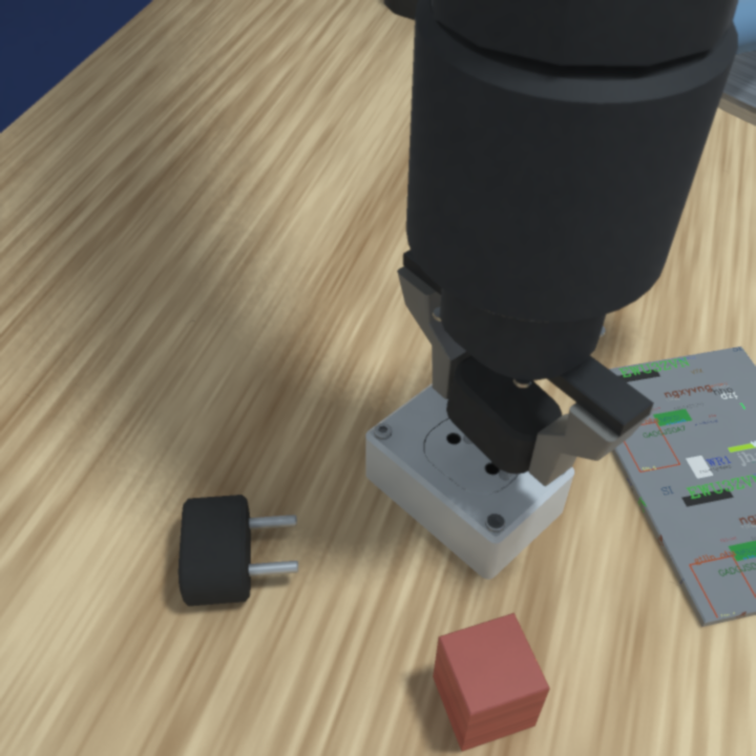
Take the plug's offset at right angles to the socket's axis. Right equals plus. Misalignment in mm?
5 mm
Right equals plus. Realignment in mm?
-5 mm
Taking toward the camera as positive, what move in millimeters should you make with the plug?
-4 mm
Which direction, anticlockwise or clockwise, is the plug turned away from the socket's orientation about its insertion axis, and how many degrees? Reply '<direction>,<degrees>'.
clockwise,5
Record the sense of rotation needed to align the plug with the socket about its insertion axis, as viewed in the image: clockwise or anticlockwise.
anticlockwise
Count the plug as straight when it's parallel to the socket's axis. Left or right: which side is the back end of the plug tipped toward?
Right
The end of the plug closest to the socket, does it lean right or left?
It leans left.
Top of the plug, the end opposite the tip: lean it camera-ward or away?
Away
